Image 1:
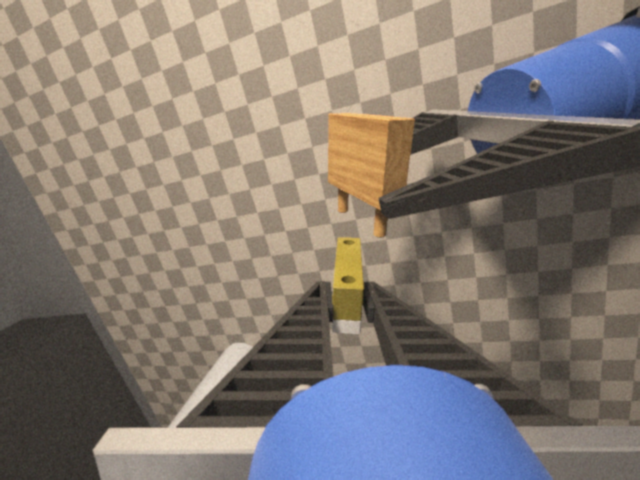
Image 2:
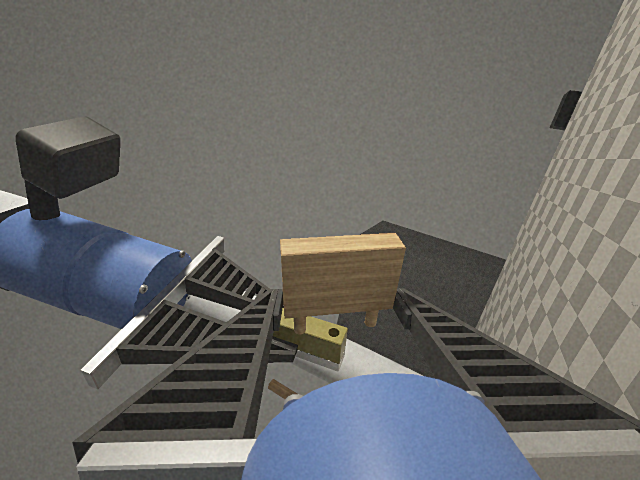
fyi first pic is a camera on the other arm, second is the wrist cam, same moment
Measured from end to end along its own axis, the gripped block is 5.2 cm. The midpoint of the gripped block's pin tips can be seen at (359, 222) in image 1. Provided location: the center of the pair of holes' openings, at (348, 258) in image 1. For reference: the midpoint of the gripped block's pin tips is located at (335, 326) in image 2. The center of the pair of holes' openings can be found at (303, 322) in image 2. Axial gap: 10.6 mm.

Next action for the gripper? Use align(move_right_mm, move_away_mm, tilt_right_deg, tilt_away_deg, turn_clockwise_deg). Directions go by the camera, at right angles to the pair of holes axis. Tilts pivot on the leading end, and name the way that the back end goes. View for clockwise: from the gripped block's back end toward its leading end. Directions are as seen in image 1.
align(-4.5, -20.7, 0, 0, 30)
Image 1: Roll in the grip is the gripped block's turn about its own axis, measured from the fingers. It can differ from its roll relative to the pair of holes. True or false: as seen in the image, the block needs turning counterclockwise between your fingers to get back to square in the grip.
False
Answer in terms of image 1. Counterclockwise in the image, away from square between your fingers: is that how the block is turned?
Yes
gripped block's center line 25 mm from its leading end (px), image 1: (362, 174)
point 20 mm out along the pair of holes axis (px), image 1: (350, 219)
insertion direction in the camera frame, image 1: [0.00, 0.91, 0.42]
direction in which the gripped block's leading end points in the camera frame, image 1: [0.00, 0.91, 0.42]
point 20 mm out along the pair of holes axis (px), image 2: (302, 296)
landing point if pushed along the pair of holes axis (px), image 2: (334, 340)
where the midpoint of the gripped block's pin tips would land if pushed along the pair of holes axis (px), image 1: (358, 240)
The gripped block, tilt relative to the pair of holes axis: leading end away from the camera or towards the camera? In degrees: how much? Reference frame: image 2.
0°
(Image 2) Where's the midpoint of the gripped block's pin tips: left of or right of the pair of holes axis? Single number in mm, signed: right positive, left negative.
17.6
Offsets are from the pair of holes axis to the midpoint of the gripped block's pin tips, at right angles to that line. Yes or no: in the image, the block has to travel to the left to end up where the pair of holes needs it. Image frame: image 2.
Yes
